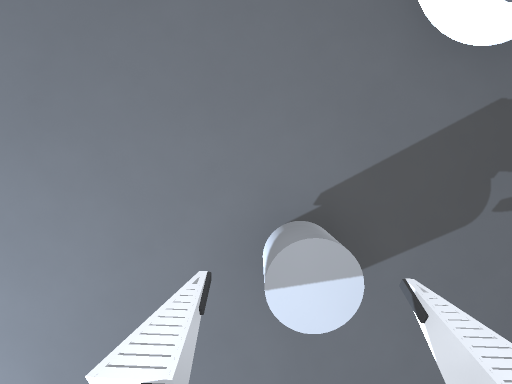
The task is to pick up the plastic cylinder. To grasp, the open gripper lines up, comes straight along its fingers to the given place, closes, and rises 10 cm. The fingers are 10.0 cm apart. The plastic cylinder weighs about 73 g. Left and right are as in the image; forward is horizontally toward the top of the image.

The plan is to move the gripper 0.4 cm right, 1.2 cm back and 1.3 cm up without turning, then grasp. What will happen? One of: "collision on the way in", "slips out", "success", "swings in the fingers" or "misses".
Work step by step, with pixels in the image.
Open fingertips: [214, 309] and [422, 317]
Their height above the table: 4.7 cm
Way in: clear.
Between the pads: nothing. They close 0.4 cm short of it.
Answer: misses
